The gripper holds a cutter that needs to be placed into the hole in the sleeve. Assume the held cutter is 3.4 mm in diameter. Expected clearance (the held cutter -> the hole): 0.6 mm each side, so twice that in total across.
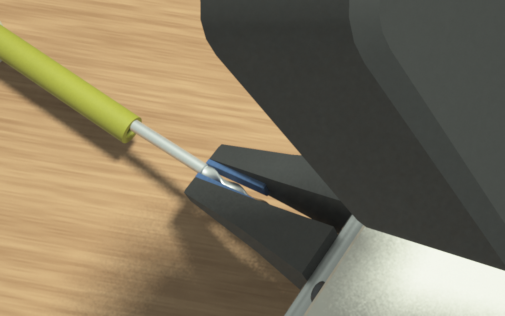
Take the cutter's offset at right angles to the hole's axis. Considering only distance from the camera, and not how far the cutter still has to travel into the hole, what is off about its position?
It is too close to the camera
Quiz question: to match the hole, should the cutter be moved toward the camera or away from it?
Away from it
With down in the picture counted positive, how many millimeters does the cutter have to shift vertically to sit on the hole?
1.5 mm
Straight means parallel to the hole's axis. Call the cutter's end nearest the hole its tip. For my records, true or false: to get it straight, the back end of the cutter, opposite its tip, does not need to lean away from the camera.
False
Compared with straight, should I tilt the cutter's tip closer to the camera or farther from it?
Closer to the camera.
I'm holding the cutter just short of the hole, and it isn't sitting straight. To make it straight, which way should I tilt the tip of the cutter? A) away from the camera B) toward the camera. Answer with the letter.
B
